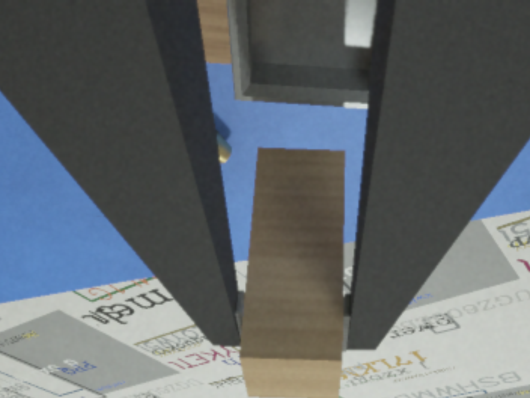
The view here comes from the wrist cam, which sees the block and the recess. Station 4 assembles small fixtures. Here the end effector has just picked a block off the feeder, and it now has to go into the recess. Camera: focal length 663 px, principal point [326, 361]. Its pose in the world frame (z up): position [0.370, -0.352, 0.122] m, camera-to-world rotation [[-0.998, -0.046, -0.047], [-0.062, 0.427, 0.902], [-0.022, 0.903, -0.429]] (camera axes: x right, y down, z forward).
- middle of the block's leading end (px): [301, 178]
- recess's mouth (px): [311, 42]
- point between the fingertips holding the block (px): [294, 339]
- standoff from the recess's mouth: 11.8 mm
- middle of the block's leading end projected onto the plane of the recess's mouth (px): [303, 142]

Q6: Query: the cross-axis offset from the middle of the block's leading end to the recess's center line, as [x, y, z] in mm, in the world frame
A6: [-0.8, -29.8, 0.0]

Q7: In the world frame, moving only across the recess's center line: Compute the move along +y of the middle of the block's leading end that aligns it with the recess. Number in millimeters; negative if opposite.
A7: -29.8

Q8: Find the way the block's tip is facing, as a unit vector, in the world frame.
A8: [0.00, 0.00, -1.00]

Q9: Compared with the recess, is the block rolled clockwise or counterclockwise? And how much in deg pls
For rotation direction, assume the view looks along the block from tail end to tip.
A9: counterclockwise, 2°

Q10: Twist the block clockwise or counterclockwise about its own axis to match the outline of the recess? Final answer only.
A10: clockwise

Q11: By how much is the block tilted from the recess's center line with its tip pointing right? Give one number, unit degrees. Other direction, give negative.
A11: 0

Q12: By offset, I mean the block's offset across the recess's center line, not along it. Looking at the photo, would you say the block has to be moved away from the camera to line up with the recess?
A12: No

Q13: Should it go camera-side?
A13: Yes.
